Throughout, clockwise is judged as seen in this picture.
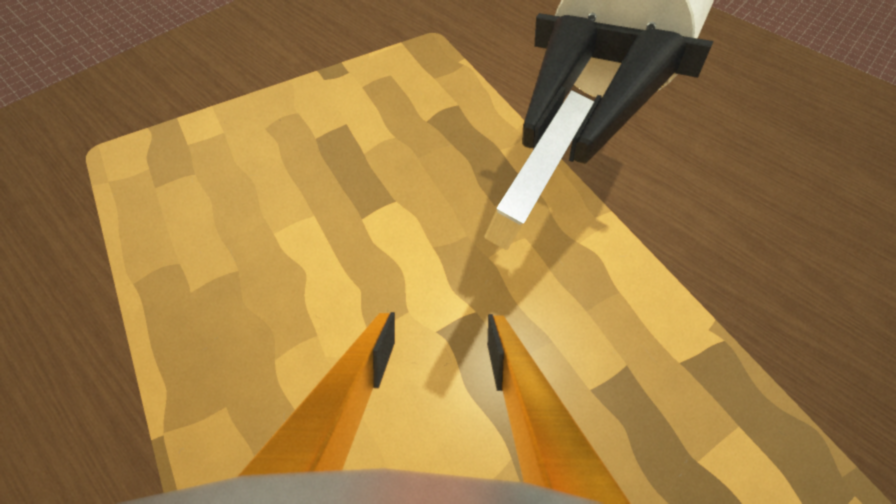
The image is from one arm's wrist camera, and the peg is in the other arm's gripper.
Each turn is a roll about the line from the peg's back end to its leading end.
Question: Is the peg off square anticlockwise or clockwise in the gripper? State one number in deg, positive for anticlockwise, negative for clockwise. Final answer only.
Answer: -16.1

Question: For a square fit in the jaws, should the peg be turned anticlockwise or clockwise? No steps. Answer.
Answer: Anticlockwise
